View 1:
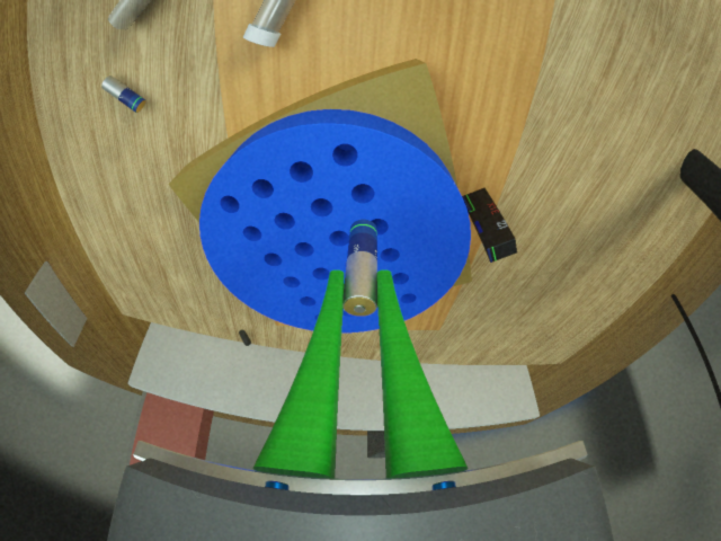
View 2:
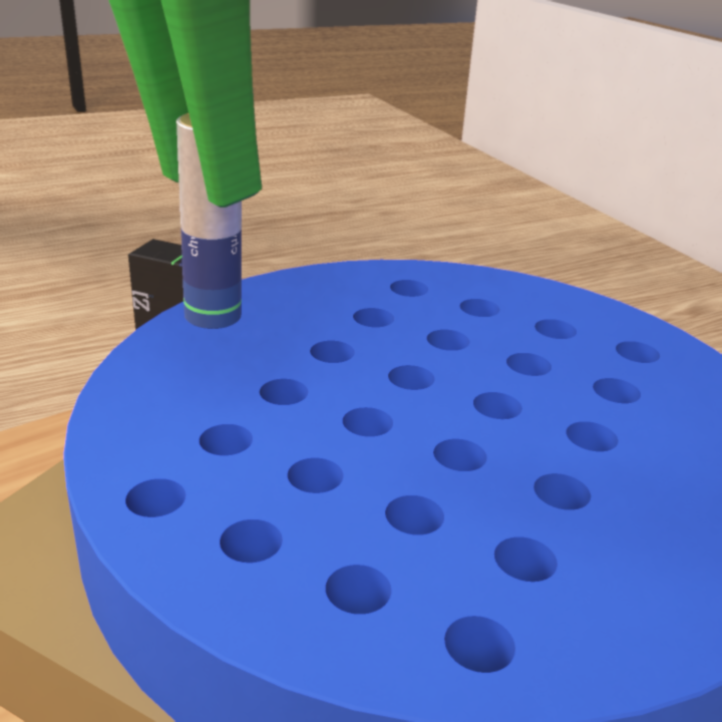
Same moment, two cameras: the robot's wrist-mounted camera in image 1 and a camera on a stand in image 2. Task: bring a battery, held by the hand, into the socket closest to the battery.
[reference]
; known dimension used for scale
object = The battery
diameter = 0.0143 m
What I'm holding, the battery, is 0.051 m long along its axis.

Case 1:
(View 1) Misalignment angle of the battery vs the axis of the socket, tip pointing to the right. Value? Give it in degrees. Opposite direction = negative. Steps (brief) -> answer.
Tip at [363, 229]
50 mm back along its center line: [359, 307]
If it were straight, that would be at [364, 307]
The difference has a component of 5.0 px to the left
At about 2.46 px/mm, that's 5.0 / 2.46 = 2.0 mm
Its tail end leans asin(2.0 / 50) = 2° that way, so its tip points to the right
Answer: 2

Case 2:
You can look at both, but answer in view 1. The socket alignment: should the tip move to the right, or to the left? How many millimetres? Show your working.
Tip at [363, 229], socket at [362, 193]
Gap along the axis ≈ 39.8 mm
Pushed straight in, it lands at [363, 190]
Its miss has a component of 0.2 px to the right
Scale that way ≈ 1.57 px/mm
Offset = 0.2 / 1.57 = 0.1 mm
Answer: Left, 0.1 mm

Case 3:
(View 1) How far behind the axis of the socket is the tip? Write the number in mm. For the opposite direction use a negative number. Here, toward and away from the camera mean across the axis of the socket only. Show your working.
View 1: tip at [363, 229], socket at [362, 193]
View 2: tip at [213, 315], socket at [226, 439]
Let g be the gap along the axis, d the offset away from view 1's camera, and s the offset to the right in view 1
s ≈ 0.1 mm
In view 1 it looks 18.9 mm out along the axis: 0.52 g + 0.85 d = 18.9
In view 2 it looks 31.4 mm out along the axis: 0.81 g + 0.31 d + 0.5 s = 31.4
Solving: g = 39.4 mm, d = -1.9 mm
Answer: -1.9
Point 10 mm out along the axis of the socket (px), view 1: [363, 202]
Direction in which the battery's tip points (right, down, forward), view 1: [0.04, -0.73, 0.68]
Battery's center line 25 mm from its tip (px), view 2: [211, 224]
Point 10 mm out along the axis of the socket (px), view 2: [224, 409]
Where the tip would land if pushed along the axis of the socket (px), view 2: [218, 442]

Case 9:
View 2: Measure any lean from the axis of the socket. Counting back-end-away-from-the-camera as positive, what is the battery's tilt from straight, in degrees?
-2 degrees

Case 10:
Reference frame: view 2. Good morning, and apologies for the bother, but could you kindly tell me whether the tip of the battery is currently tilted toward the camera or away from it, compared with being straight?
Away
